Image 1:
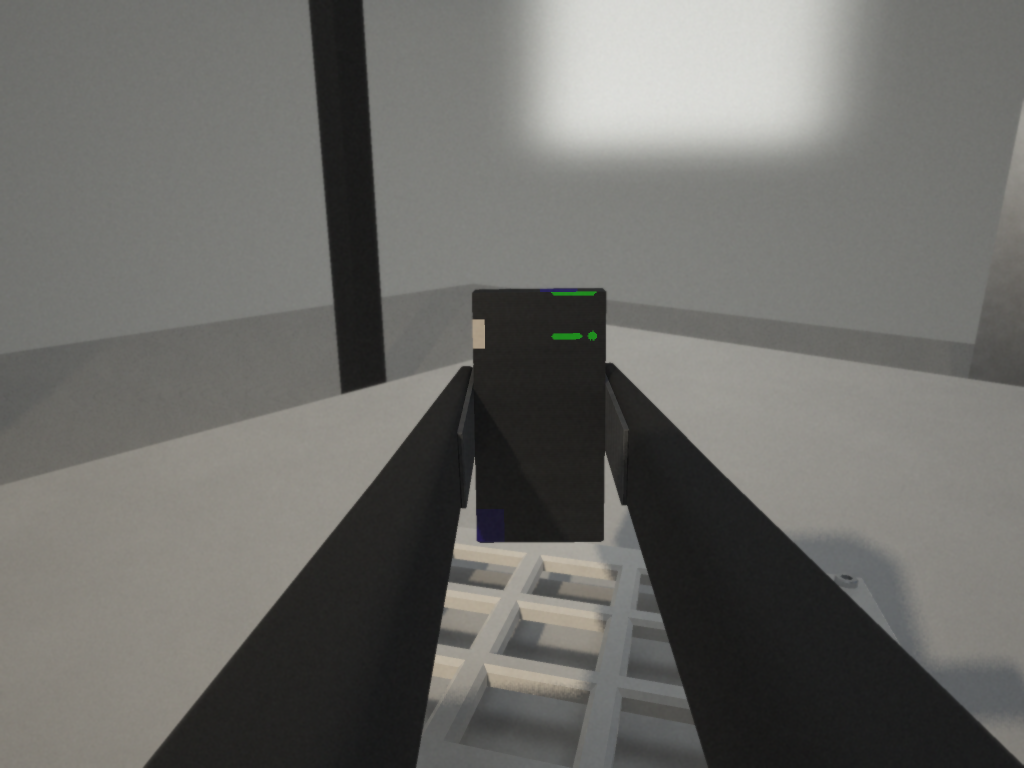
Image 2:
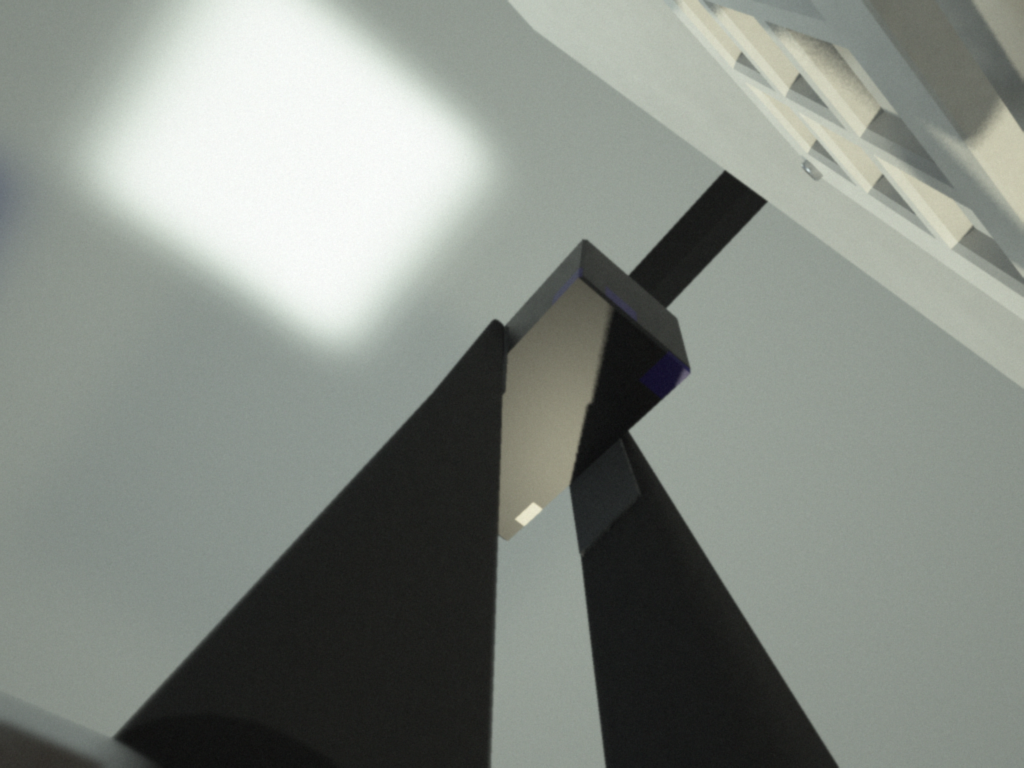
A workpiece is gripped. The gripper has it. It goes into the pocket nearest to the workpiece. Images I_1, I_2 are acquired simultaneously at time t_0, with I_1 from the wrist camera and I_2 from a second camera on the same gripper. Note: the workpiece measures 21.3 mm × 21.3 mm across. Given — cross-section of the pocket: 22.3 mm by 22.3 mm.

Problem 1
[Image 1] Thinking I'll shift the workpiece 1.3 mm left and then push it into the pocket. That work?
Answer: No. Tilt the workpiece's tail end 2.1° right, pivoting on its tip. Roll it 14.0° clockwise, as seen from its tail end. Then make that move, and push it straight in.
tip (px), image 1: (538, 521)
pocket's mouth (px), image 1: (525, 710)
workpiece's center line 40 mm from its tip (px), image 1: (537, 302)
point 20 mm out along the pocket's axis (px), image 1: (528, 615)
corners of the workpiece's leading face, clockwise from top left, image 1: (486, 503), (588, 502), (600, 542), (480, 542)
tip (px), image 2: (635, 299)
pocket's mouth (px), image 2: (854, 100)
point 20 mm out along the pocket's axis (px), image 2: (737, 212)
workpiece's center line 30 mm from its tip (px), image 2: (511, 425)
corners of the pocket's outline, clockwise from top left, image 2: (772, 28), (848, 55), (945, 180), (859, 134)
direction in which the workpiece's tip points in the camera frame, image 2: [0.63, -0.66, -0.40]
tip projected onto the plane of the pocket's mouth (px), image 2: (849, 93)
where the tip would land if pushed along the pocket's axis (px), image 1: (532, 711)
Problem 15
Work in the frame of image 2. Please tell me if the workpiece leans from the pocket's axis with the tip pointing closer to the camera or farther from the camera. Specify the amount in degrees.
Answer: closer, 1.9°
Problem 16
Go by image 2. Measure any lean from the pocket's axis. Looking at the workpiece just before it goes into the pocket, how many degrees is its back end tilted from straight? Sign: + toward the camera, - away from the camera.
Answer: -1.9°
